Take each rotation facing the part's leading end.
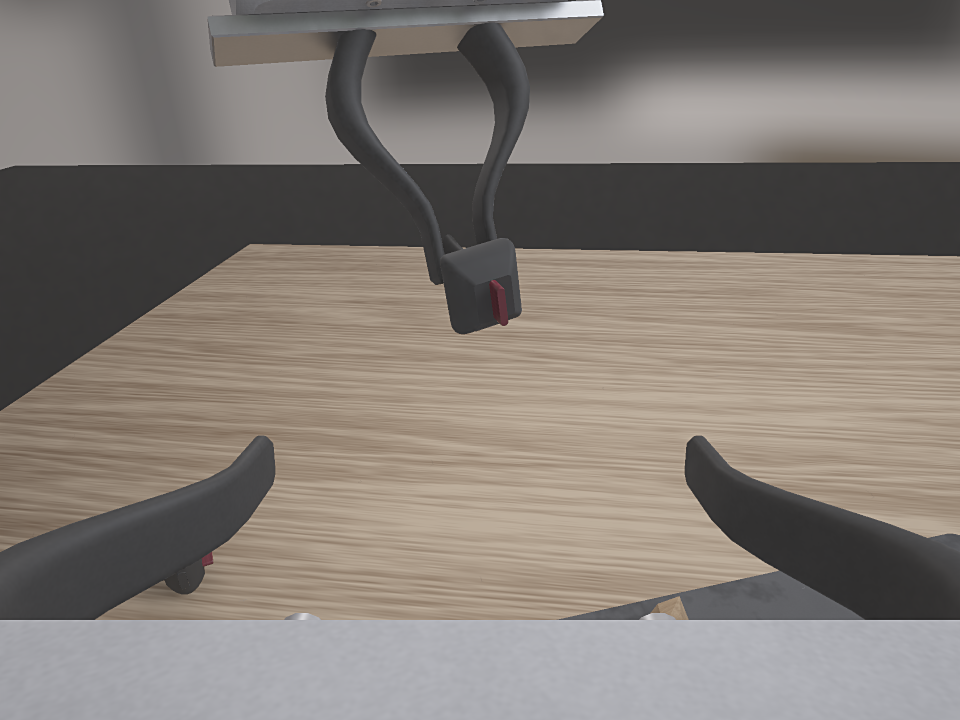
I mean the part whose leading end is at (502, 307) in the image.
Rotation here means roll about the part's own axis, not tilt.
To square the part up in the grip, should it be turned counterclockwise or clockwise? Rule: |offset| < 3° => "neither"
clockwise
